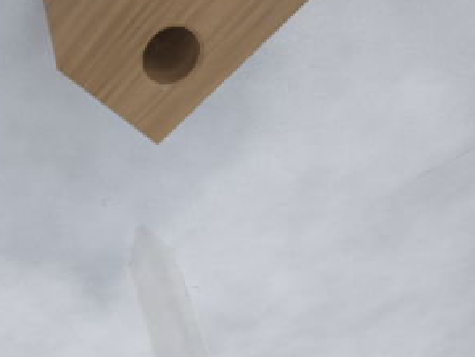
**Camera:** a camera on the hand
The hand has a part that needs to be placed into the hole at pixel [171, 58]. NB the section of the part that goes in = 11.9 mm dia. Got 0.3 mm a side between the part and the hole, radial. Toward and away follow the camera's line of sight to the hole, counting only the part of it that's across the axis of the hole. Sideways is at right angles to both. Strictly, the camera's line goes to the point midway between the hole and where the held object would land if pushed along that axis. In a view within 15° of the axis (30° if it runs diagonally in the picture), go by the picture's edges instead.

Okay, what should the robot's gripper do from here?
Tilt the part's rear end 8.4 deg towards the camera, pivoting on its tip. Move the part 19.3 mm right and 32.9 mm towards the camera. Then slide it straight in.

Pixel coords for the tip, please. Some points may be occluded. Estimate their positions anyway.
(141, 228)

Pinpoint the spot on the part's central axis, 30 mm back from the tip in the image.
(173, 330)

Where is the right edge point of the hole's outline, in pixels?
(200, 45)

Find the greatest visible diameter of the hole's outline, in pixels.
63 px

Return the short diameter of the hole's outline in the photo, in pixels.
51 px

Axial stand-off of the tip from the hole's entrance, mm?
11.5 mm

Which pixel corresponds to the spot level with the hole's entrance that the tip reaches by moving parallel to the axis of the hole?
(133, 198)

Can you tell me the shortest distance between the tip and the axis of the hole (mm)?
38.2 mm

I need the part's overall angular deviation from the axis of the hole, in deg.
8.4 deg
